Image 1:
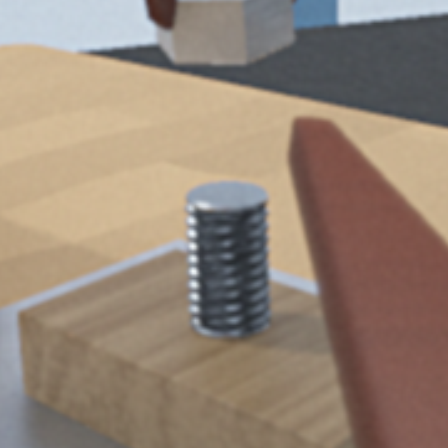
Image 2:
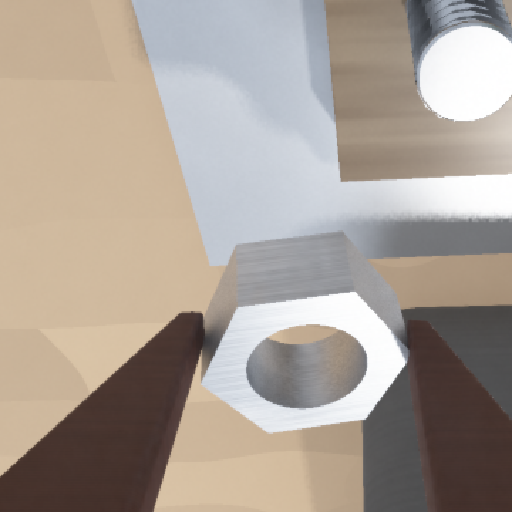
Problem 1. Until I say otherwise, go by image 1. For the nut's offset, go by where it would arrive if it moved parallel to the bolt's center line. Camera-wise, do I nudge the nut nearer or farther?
nearer

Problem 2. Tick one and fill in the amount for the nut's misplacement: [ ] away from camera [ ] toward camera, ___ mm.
Away from camera, 36 mm

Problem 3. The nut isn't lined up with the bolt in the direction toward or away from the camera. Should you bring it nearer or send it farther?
Nearer

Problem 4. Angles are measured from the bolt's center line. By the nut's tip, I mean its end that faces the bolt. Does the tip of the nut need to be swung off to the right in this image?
No.

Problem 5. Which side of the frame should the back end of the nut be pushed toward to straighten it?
Right

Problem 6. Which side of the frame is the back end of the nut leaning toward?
Left

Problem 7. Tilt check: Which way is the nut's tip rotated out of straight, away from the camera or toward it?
The tip is rotated 8° away from the camera.

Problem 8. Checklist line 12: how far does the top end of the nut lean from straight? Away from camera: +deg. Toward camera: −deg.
-8°
